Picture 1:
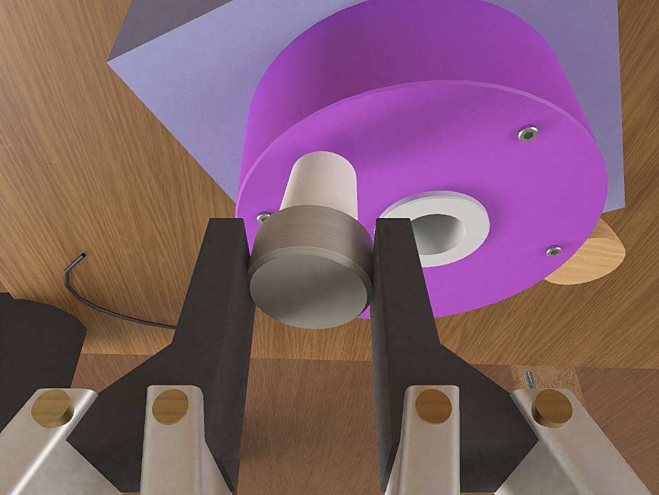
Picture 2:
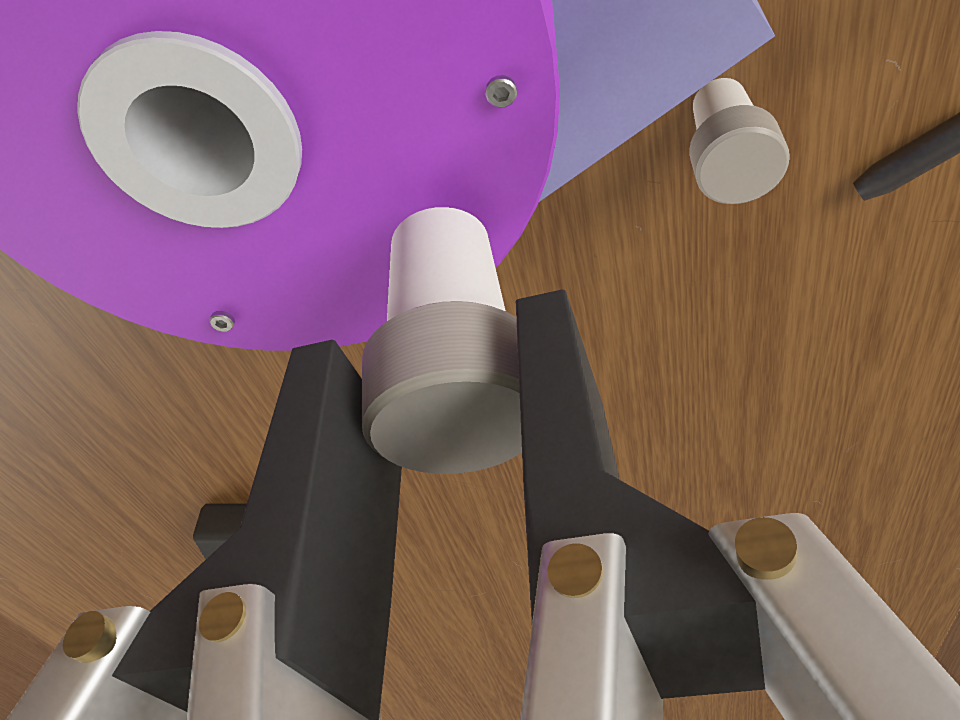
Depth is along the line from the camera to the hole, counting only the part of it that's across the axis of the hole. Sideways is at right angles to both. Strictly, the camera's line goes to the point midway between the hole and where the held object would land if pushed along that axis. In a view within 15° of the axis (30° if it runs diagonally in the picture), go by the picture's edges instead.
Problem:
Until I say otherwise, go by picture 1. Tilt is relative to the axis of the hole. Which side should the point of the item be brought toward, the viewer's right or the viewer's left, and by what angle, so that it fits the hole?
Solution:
The viewer's left, 4°
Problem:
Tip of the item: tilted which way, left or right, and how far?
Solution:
4° to the right
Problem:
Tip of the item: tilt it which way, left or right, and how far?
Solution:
4° to the left
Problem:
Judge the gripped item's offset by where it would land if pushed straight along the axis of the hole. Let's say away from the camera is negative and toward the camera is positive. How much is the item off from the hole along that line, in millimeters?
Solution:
+28.0 mm
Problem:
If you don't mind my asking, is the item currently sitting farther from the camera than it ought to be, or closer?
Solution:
closer
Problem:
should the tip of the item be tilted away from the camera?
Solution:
no
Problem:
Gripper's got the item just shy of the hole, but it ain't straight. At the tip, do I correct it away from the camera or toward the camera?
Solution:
Toward
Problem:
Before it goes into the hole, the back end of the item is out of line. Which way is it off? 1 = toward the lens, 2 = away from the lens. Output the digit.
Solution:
1
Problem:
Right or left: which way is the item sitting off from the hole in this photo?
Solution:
left
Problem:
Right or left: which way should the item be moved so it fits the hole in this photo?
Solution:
right
